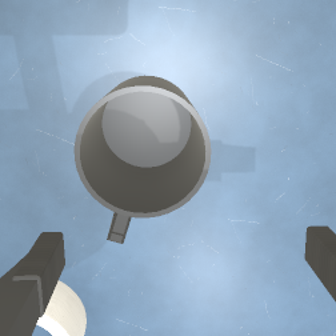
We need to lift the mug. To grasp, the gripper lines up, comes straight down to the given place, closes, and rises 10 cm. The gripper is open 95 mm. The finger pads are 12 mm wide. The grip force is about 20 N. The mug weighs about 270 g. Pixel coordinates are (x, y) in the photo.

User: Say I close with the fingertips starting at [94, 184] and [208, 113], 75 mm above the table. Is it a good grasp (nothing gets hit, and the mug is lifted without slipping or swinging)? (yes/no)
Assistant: yes
